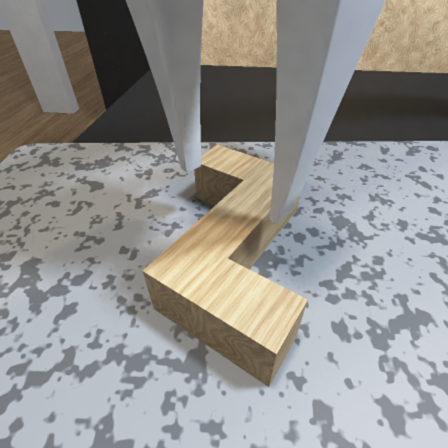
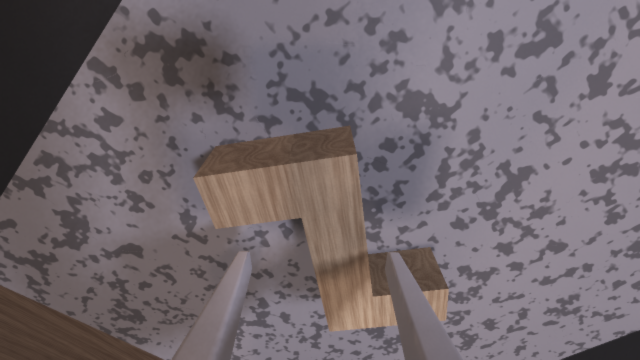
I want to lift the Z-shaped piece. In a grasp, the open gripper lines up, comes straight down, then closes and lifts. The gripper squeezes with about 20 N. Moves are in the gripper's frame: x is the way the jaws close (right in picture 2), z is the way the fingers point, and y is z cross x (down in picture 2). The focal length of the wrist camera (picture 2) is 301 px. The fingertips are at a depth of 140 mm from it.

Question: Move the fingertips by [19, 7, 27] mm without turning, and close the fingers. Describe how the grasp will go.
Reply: It's held firmly, and lifts cleanly.

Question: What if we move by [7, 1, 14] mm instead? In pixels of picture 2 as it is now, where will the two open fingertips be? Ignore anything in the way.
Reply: [269, 240] and [393, 241]

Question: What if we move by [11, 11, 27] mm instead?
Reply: [281, 237] and [394, 238]
